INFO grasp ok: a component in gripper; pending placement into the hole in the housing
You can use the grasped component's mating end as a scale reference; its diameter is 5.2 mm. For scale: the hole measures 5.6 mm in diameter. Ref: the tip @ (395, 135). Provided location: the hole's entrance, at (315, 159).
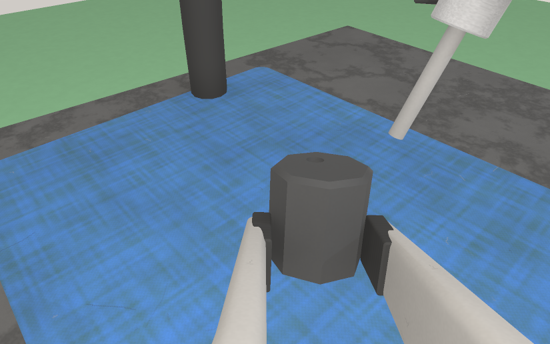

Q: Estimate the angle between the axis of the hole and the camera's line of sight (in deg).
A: 73°

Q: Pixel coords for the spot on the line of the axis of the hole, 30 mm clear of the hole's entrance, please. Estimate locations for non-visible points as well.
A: (323, 58)

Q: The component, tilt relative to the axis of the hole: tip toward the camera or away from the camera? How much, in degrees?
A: Away, 7°

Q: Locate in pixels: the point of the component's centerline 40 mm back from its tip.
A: (468, 10)

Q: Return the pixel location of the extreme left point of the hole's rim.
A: (306, 158)

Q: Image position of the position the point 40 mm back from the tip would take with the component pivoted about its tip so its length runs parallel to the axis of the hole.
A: (417, 2)

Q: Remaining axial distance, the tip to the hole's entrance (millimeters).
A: 6 mm

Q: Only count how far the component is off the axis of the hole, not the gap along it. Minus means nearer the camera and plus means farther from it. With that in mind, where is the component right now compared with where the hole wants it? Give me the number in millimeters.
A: +17 mm

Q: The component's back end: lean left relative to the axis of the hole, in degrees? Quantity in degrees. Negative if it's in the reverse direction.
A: -19

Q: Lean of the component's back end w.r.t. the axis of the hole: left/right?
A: Right

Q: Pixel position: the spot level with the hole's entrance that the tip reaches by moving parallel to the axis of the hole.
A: (392, 151)
